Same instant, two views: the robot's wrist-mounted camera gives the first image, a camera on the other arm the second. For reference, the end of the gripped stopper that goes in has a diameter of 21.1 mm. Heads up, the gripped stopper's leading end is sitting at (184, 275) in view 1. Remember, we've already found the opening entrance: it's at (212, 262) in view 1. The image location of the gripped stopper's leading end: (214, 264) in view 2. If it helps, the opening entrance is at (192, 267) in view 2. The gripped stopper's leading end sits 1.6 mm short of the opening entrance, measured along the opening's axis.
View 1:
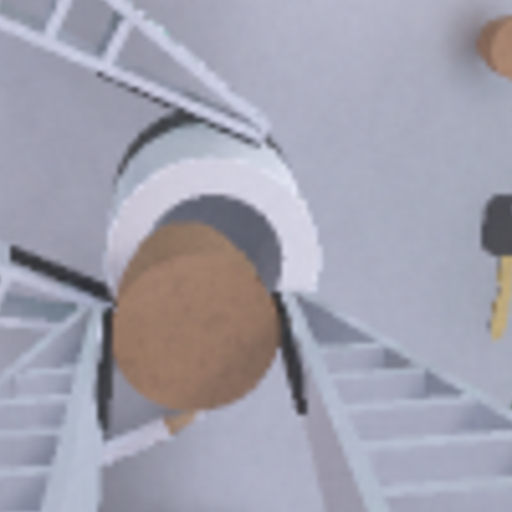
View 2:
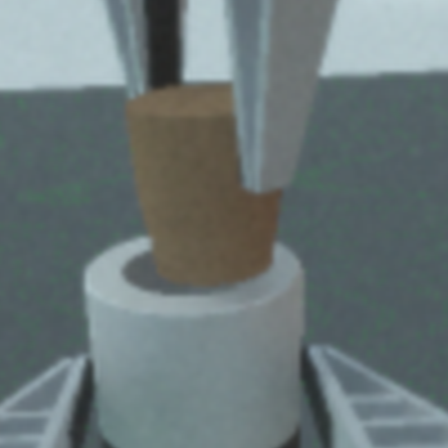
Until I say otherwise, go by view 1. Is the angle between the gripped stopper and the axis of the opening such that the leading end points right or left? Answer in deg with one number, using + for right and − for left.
-2.0

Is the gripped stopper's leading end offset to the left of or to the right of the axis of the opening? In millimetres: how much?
Left, 4.4 mm

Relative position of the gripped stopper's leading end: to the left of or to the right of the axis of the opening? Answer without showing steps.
Left
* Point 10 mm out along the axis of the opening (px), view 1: (215, 284)
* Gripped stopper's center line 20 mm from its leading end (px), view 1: (193, 322)
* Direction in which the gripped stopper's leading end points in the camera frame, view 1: [-0.02, -0.31, 0.95]
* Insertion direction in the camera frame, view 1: [0.02, -0.32, 0.95]
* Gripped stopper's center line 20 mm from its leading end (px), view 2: (206, 131)
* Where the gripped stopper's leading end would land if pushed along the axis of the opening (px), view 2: (214, 274)
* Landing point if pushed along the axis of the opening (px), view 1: (184, 272)
